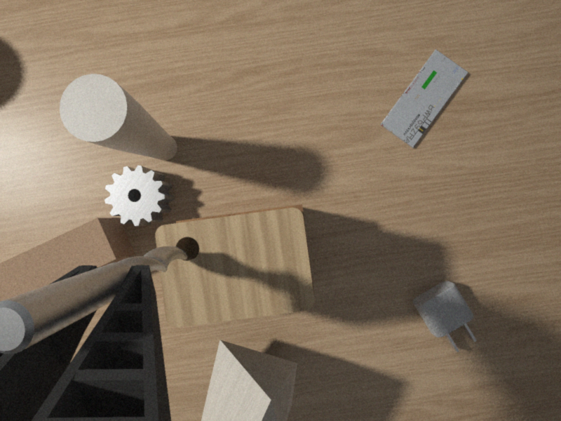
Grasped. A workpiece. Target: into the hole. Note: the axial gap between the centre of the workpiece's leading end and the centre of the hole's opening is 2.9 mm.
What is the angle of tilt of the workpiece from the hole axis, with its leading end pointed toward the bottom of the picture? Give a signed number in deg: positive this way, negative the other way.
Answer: -2
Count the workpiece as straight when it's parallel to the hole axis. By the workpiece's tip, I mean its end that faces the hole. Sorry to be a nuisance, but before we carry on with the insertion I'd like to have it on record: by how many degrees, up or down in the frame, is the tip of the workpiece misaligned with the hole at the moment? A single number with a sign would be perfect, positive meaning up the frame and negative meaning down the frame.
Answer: +2°
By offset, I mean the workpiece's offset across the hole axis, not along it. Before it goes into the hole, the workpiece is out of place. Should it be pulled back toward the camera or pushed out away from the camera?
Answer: Pulled back
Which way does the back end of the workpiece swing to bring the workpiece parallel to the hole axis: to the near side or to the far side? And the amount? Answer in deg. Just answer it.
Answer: Near side, 2°
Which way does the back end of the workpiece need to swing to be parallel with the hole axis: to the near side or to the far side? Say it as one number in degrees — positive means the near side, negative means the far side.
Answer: 2
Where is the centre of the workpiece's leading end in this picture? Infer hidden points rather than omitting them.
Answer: (177, 252)
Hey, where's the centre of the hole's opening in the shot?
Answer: (187, 248)
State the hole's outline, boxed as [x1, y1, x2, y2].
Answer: [175, 236, 199, 260]
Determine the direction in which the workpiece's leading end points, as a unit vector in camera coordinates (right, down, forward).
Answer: [0.05, -0.03, 1.00]
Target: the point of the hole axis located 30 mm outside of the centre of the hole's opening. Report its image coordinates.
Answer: (162, 256)
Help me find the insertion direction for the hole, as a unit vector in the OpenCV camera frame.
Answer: [0.02, 0.02, 1.00]
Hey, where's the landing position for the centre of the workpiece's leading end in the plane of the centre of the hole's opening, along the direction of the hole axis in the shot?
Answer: (179, 252)
